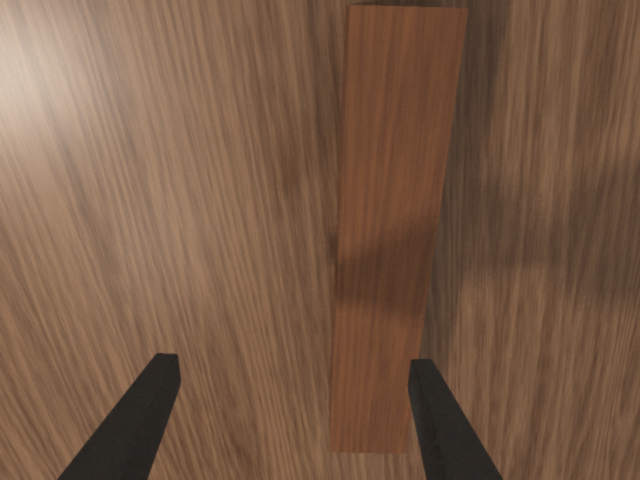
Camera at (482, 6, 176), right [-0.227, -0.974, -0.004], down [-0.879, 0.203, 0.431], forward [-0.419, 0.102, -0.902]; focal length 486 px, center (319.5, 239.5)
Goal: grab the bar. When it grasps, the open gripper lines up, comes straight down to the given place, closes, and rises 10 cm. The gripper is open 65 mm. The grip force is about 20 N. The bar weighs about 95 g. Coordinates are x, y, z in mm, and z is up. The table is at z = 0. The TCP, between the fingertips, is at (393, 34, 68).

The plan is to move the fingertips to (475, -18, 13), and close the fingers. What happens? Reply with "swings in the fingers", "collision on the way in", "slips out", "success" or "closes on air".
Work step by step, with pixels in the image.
Open fingertips: (296, 8) and (511, 14)
Their height above the table: 13 mm
Way in: clear.
The fingers overlap it by 15 mm from their tips.
Width at the pads: 31 mm
Once gripped, the pads press on it head-on.
Weight: about 95 g
Center of mass: (379, 259), 84 mm horizontally from the middle of where it's gripped
The pads can hold that.
Answer: success

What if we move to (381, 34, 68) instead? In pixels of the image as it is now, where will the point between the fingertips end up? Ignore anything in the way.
(304, 401)

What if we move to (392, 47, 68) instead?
(252, 380)

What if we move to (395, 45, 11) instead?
(275, 273)

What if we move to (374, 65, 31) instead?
(232, 357)

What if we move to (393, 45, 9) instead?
(275, 274)

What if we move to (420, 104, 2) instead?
(115, 237)
